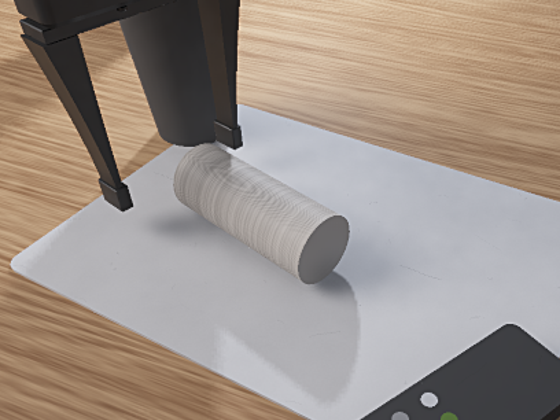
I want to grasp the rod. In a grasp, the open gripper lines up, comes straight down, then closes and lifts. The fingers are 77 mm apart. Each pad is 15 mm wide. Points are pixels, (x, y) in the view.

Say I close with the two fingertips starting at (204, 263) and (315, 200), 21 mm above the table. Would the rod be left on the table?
No
